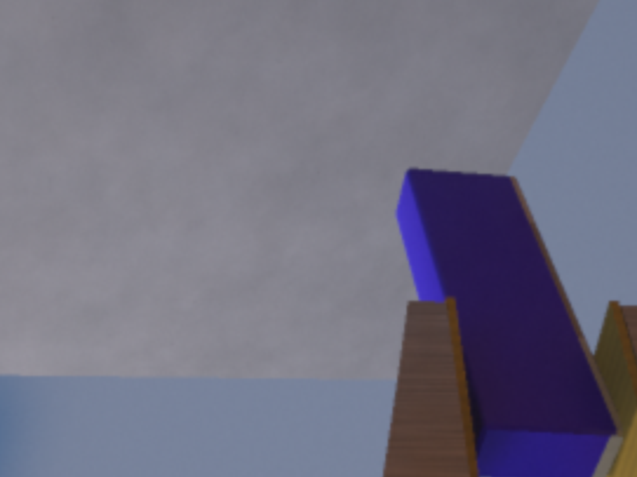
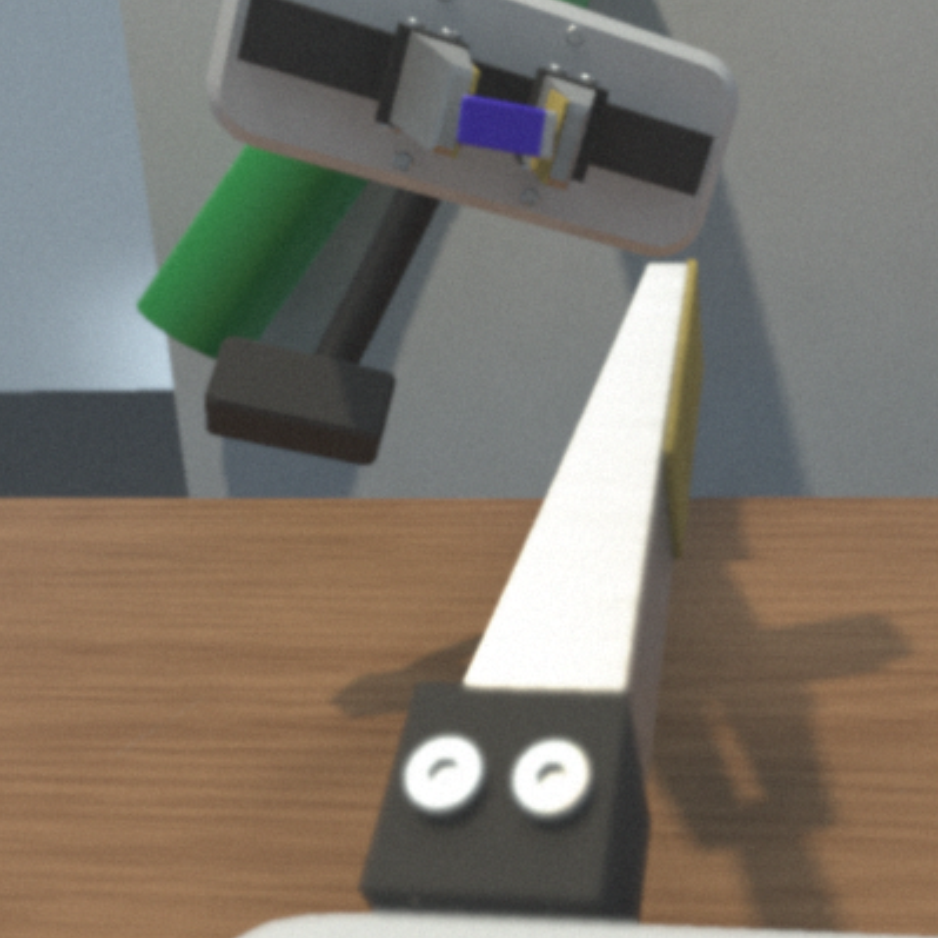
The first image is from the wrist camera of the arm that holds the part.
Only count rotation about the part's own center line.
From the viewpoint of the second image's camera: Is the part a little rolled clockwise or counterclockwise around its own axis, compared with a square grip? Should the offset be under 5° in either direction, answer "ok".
counterclockwise

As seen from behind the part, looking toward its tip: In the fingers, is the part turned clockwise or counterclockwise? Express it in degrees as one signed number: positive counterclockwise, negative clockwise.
-6.9

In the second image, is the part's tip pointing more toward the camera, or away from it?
toward
